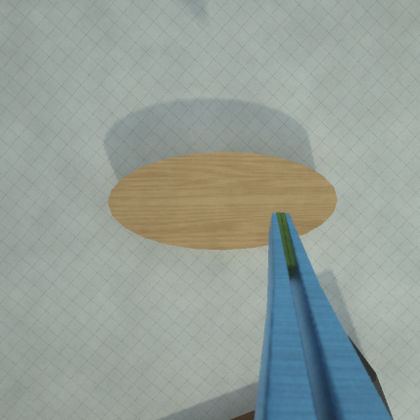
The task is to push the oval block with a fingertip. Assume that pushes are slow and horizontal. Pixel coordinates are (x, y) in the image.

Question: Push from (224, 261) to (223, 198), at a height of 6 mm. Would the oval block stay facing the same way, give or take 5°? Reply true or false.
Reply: true

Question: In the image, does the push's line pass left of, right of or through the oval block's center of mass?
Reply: Through it

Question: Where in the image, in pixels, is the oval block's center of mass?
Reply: (223, 199)

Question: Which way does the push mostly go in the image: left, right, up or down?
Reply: up
